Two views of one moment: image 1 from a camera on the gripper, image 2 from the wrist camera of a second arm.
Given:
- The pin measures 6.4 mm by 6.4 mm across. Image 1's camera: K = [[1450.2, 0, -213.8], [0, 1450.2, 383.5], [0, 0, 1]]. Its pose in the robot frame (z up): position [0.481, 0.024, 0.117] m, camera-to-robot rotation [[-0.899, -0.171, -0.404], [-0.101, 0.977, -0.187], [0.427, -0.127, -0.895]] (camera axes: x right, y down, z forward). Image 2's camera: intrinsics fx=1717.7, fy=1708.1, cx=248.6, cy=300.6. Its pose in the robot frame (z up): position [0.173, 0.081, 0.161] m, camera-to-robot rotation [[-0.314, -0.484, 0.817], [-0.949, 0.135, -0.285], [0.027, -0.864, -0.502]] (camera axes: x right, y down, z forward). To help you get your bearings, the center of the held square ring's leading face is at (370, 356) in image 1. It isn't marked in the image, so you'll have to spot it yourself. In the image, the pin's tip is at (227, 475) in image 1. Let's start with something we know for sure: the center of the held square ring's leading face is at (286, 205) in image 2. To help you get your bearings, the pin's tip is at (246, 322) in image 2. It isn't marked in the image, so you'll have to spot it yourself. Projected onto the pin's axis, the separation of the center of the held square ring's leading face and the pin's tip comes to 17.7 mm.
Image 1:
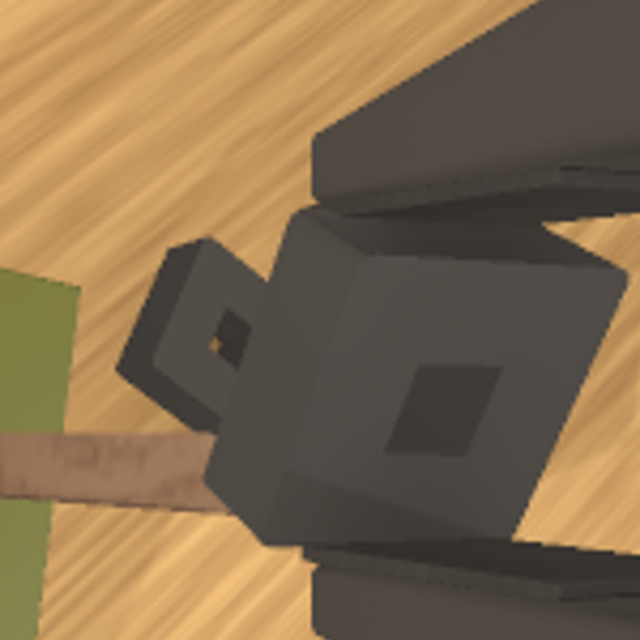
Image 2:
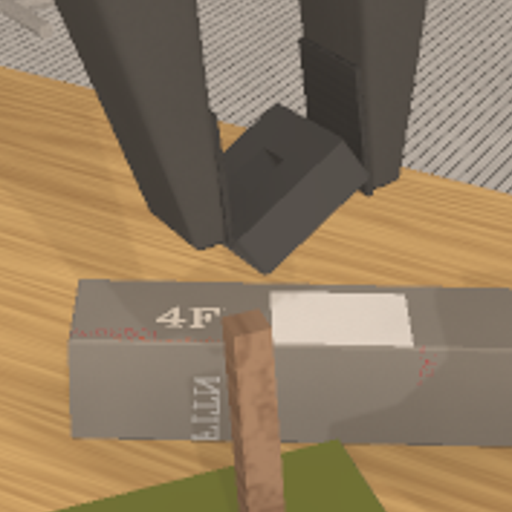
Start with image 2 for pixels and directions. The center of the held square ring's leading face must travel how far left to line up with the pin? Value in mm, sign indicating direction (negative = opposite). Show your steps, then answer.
Leading end at (286, 205), pin at (246, 322)
Gap along the axis ≈ 17.7 mm
Pushed straight on, it lands at (292, 300)
Its miss has a component of 47.2 px right
Scale that way ≈ 6.22 px/mm
Offset = 47.2 / 6.22 = 7.6 mm
So: 7.6
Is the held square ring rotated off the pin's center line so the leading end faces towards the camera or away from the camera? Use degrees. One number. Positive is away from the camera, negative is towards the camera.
8
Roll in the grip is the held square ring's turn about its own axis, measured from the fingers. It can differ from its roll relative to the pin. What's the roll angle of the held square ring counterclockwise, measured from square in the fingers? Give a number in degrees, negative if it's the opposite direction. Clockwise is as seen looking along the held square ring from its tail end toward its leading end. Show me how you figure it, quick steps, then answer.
Across its leading end, its midline runs from (234, 254) to (337, 156)
Square in the fingers, that would run from (235, 255) to (336, 156)
So it's rolled about 1° clockwise
So: -1
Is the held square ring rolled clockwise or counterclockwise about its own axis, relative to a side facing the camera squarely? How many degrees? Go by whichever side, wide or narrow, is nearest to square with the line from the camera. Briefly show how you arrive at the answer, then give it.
Across its leading end, its midline runs from (234, 254) to (337, 156)
Square to the camera, that would run from (230, 250) to (342, 160)
So it's rolled about 10° counterclockwise
So: counterclockwise, 10 degrees
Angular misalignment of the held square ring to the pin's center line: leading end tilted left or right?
right
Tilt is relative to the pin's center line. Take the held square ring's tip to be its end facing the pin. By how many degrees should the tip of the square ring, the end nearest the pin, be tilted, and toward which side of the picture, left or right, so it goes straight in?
29° to the left
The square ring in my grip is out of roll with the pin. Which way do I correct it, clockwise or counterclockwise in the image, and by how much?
Clockwise, by 10°.
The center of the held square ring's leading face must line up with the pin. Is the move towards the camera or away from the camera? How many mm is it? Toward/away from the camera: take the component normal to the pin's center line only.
towards, 5.8 mm
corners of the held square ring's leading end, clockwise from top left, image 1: (289, 206), (548, 224), (439, 485), (197, 485)
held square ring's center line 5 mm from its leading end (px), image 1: (412, 387)
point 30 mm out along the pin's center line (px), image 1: (536, 487)
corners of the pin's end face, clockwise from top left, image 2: (221, 317), (259, 308), (271, 328), (233, 337)
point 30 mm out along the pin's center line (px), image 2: (232, 156)
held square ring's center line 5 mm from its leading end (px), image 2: (269, 184)
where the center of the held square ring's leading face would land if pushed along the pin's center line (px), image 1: (209, 366)
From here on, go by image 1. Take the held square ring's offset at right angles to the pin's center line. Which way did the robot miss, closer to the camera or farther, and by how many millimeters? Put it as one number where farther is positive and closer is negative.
-1.8 mm
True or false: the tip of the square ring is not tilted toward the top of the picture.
False
